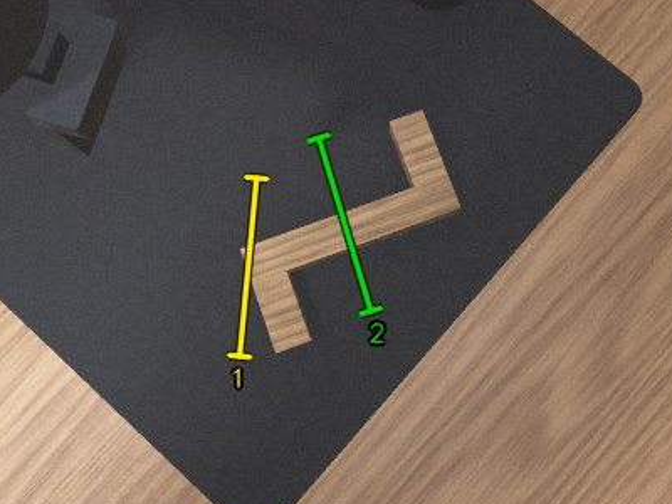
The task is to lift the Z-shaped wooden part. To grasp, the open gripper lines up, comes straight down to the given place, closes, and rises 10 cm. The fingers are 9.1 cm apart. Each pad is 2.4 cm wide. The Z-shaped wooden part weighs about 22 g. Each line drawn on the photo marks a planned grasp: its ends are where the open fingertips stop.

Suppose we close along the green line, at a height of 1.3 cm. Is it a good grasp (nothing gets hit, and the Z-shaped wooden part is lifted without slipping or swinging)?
No
